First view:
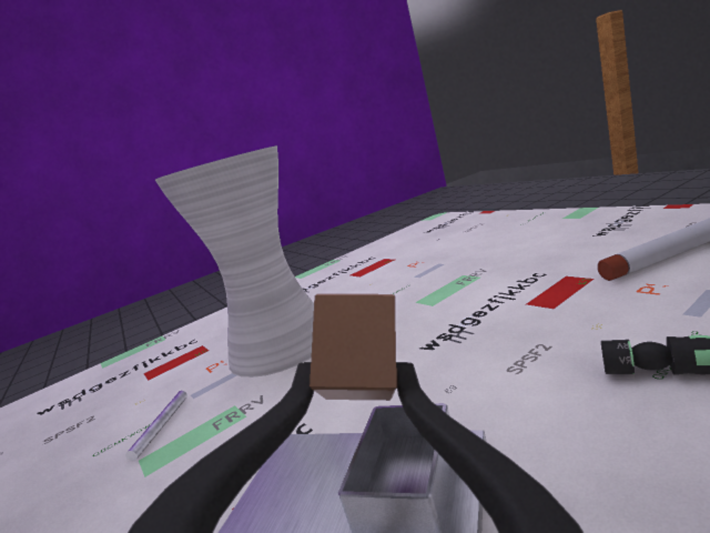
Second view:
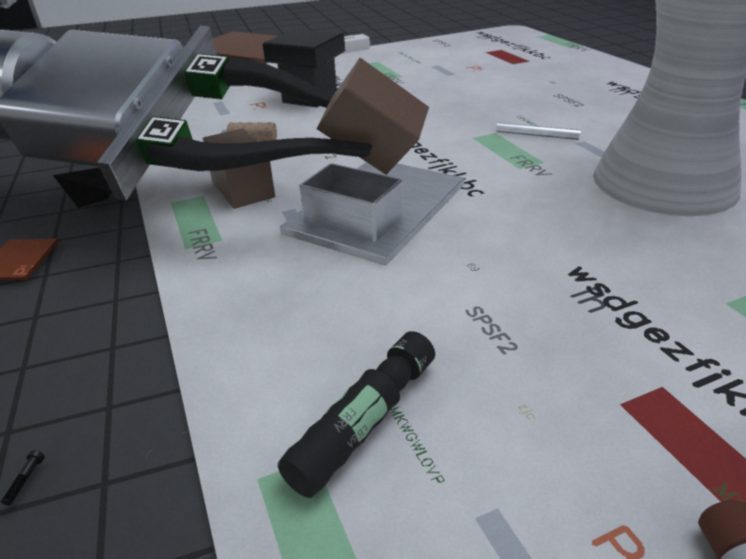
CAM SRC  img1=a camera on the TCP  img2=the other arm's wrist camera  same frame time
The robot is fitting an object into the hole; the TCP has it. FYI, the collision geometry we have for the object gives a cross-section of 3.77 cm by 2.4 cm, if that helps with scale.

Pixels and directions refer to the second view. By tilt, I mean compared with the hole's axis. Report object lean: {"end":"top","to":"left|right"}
{"end":"top","to":"right"}
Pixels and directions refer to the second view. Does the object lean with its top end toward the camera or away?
toward
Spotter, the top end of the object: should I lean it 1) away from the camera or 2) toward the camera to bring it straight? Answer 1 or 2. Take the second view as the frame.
1
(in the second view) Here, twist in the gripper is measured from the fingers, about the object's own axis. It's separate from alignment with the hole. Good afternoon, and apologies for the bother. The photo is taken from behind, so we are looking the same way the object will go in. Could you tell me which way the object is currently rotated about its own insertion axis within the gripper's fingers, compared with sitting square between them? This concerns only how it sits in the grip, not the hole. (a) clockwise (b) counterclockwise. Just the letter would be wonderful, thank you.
a
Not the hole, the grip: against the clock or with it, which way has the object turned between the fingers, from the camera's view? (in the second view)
with
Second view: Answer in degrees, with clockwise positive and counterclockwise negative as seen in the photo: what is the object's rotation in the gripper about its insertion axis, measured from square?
+2.4°
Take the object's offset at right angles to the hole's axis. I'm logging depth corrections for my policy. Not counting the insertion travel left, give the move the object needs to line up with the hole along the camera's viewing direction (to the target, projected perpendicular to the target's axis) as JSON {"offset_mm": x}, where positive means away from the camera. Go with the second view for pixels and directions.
{"offset_mm": -7.6}
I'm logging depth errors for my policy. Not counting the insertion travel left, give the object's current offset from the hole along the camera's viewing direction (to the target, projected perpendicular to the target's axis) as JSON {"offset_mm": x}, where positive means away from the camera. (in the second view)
{"offset_mm": 7.6}
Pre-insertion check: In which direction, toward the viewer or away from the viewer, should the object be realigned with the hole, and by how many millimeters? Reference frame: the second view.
Toward the viewer, 7.6 mm
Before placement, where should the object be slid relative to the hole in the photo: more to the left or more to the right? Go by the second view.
It should be slid more to the left.
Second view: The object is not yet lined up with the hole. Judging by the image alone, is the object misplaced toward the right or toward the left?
Toward the right
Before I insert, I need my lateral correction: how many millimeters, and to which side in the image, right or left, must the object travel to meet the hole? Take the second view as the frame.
4.6 mm, left
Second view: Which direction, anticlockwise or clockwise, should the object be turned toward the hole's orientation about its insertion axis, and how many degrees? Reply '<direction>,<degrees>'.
clockwise,20.2
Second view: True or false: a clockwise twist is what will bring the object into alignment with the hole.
True
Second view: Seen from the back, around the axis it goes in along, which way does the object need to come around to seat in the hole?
Clockwise
